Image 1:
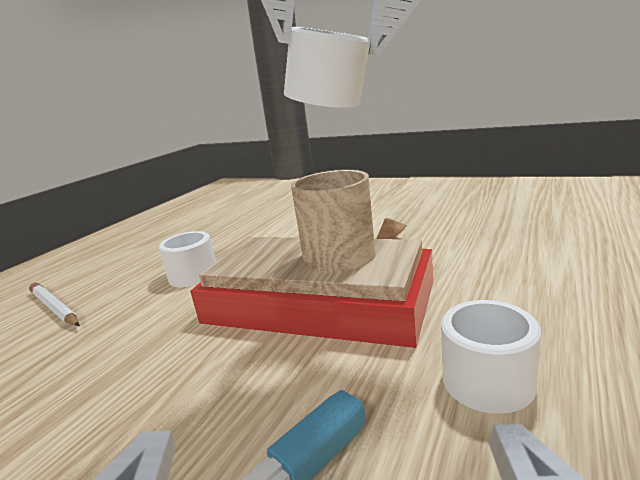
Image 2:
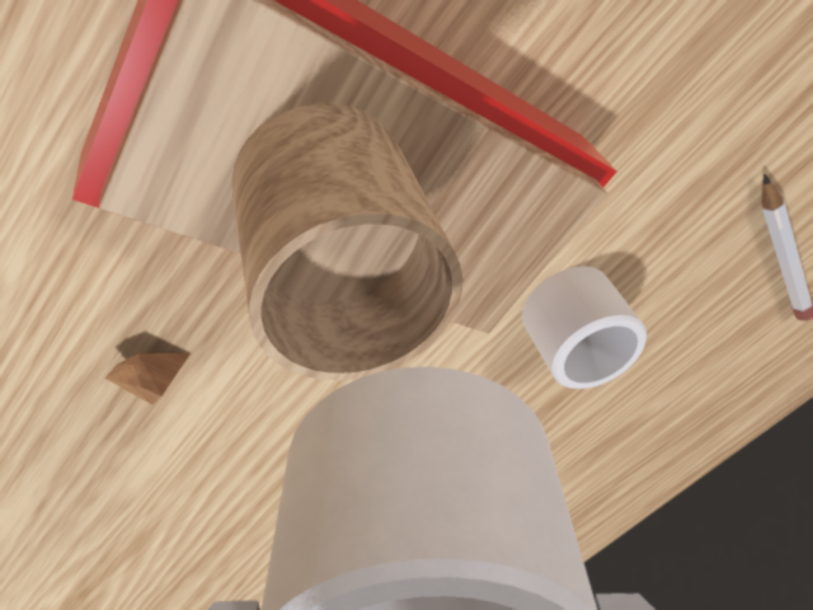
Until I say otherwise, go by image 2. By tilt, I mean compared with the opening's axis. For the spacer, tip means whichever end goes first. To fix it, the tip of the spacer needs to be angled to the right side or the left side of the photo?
It needs to be angled to the left side.
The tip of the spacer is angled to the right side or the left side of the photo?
It is angled to the right side.
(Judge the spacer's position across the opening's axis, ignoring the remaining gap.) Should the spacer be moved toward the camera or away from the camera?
away from the camera
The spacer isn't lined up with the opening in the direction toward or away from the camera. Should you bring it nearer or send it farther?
Farther
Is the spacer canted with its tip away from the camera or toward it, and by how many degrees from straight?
Tip away from the camera, 12.0°
